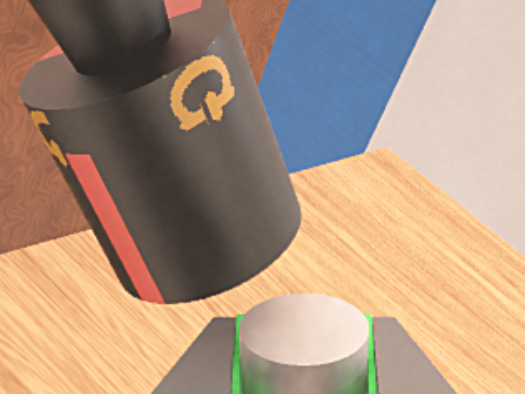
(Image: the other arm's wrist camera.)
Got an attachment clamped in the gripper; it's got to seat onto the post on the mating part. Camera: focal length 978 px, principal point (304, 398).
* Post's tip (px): (304, 327)
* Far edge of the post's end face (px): (300, 293)
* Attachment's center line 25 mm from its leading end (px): (116, 33)
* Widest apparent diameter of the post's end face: 130 px
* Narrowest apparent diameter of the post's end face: 72 px
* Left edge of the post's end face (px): (239, 329)
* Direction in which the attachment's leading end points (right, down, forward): [0.30, 0.70, 0.65]
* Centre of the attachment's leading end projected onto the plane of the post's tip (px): (211, 269)

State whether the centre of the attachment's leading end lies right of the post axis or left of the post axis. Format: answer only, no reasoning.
Left

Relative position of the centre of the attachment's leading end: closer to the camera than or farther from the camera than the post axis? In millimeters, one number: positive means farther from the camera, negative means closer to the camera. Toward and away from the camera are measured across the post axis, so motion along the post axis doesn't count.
12.7

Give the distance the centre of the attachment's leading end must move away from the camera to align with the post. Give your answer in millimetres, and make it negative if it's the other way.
-12.7

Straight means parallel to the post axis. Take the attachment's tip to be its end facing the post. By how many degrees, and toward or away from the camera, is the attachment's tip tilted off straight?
4 degrees, away from the camera.

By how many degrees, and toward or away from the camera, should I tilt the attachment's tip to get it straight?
4 degrees, toward the camera.

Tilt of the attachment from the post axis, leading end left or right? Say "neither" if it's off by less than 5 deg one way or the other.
Right

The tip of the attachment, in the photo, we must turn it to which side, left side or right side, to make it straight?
left
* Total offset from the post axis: 16.1 mm
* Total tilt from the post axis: 18 deg
